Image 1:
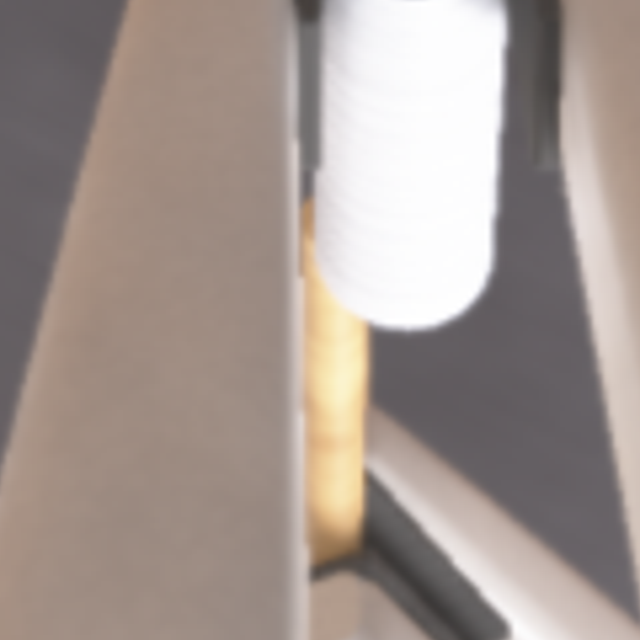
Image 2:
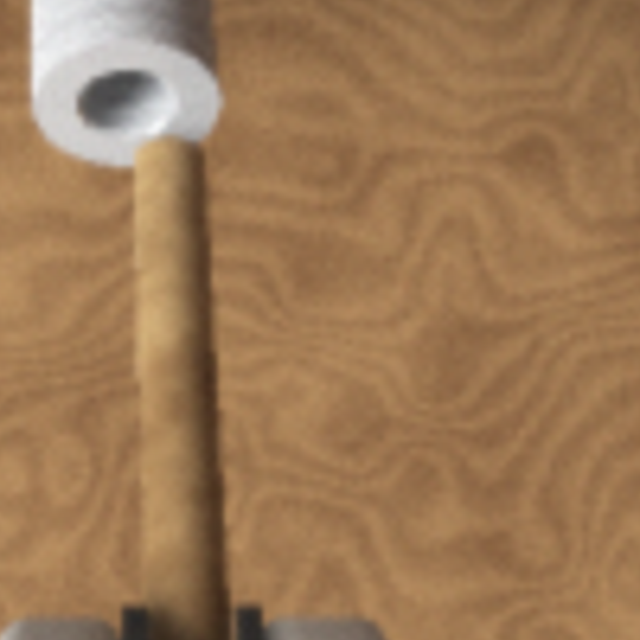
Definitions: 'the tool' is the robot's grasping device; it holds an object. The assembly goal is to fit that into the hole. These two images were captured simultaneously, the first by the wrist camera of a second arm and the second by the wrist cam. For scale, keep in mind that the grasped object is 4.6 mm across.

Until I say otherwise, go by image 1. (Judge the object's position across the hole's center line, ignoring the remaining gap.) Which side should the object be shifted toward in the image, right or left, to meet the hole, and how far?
Right, 4.5 mm
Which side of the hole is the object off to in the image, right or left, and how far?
Left, 4.5 mm
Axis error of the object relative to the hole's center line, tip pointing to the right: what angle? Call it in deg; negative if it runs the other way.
0.0
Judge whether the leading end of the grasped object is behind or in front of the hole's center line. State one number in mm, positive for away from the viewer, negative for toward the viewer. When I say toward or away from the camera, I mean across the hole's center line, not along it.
2.5
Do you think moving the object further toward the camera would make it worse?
No
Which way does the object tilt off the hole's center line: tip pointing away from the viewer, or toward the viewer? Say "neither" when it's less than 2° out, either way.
neither
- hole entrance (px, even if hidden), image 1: [401, 246]
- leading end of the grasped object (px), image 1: [334, 211]
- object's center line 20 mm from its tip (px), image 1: [332, 399]
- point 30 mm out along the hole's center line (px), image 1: [392, 520]
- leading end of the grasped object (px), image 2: [168, 152]
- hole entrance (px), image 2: [126, 104]
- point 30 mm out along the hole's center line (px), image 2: [138, 526]
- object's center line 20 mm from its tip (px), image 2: [180, 420]
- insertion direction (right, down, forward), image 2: [-0.02, -0.68, 0.74]
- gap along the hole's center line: 0.1 mm
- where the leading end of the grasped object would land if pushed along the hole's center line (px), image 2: [168, 150]
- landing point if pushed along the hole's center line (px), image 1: [334, 210]
